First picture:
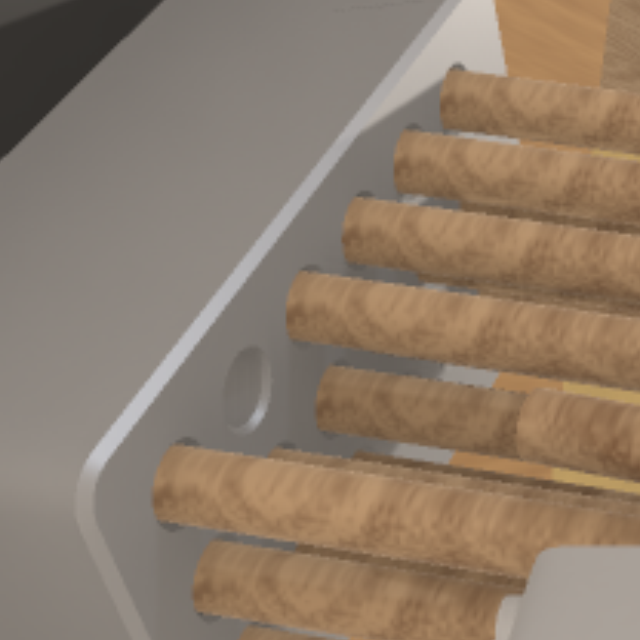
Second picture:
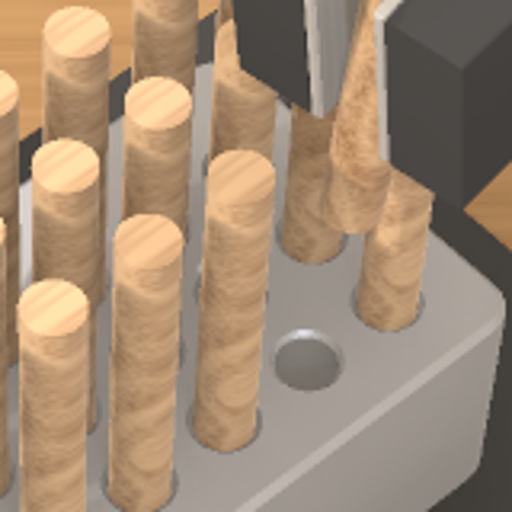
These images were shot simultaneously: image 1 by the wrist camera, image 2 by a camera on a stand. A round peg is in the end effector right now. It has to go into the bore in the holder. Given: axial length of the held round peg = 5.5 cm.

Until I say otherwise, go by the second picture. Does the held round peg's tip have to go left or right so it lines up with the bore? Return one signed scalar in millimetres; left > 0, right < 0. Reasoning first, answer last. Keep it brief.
Leading end at (351, 208), bore at (306, 360)
Gap along the axis ≈ 23.4 mm
Pushed straight in, it lands at (333, 368)
Its miss has a component of 27.0 px right
Scale that way ≈ 11.08 px/mm
Offset = 27.0 / 11.08 = 2.4 mm
=> 2.4

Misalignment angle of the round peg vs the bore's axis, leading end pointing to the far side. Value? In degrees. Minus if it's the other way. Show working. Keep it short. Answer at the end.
If it were straight, the round peg would be seen about 38° from end-on
It's seen about 41° from end-on
Its tail end leans 41 - 38 = 3° to the far side, so its leading end points to the near side
=> -3

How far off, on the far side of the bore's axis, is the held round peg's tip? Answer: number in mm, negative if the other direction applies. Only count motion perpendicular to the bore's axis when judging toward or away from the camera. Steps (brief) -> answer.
The second picture: leading end at (351, 208), bore at (306, 360)
The first picture: leading end at (533, 424), bore at (247, 390)
Let g be the gap along the axis, d the offset away from the second picture's camera, and s the offset to the right in the second picture
s ≈ 2.4 mm
In the second picture it looks 13.2 mm out along the axis: 0.59 g + 0.81 d - 0.01 s = 13.2
In the first picture it looks 19.4 mm out along the axis: 0.88 g - 0.01 d - 0.48 s = 19.4
Solving: g = 23.3 mm, d = -0.7 mm
=> -0.7

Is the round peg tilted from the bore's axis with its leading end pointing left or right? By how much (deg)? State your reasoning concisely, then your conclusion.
Leading end at (351, 208)
10 mm back along its center line: (367, 130)
If it were straight, that would be at (359, 133)
The difference has a component of 8.0 px right
At about 12.11 px/mm, that's 8.0 / 12.11 = 0.7 mm
Its tail end leans asin(0.7 / 10) = 4° that way, so its leading end points left
=> 4 deg left
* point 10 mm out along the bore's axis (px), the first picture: (372, 409)
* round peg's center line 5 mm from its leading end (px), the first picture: (597, 436)
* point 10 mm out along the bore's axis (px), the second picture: (313, 294)
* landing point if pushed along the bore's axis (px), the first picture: (232, 379)
